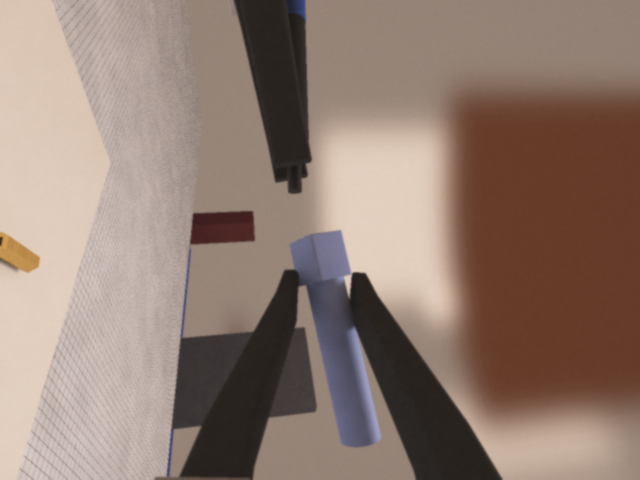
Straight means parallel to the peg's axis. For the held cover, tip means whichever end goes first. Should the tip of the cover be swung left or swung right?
It should be swung right.
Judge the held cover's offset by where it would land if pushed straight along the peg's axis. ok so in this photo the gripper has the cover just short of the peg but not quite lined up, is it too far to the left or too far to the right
too far to the right
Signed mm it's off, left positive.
-7.5 mm
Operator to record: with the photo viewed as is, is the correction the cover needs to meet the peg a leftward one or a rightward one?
Leftward
